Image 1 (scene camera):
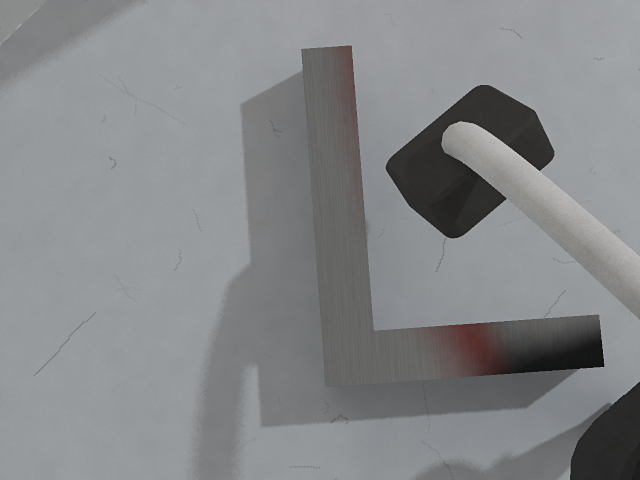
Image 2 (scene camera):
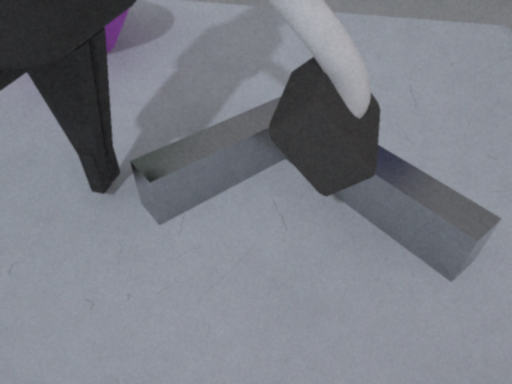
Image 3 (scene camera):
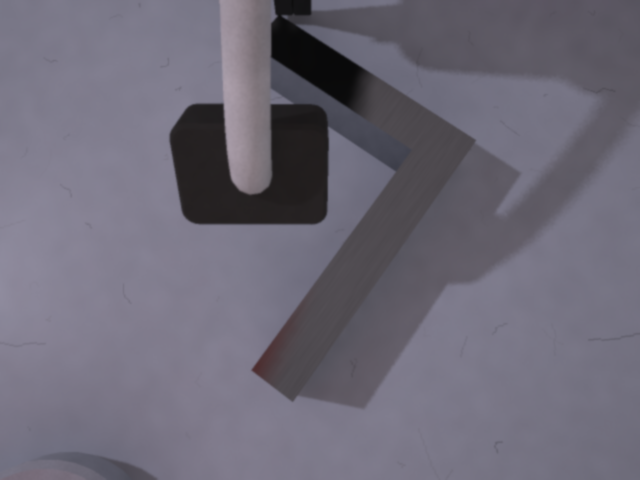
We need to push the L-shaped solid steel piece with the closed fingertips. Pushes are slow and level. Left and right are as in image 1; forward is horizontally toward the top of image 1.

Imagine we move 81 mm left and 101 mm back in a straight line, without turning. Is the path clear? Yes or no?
Yes
